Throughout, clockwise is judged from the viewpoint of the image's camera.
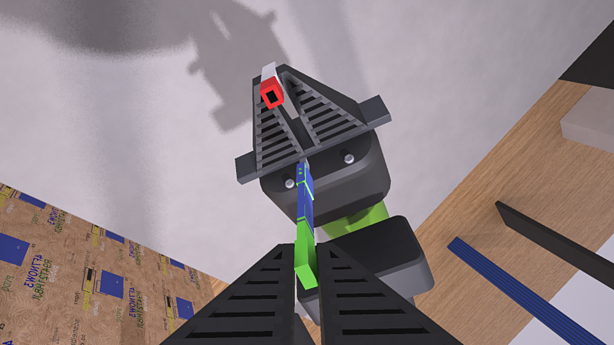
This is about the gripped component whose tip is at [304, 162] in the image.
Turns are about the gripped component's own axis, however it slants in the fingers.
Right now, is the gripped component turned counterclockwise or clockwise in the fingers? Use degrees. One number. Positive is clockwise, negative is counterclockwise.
-21.1
